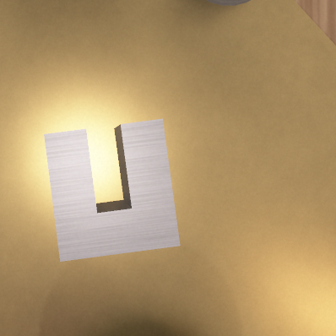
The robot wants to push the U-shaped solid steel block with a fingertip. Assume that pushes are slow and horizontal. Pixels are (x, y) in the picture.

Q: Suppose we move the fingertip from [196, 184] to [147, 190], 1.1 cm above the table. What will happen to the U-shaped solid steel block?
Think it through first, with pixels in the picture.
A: In the picture, it goes mostly left.
The center of mass is at [109, 191].
The push's line passes through the center of mass.
Pushing left, through the center of mass, slides it with almost no turn.
Answer: It slides along with almost no turn.
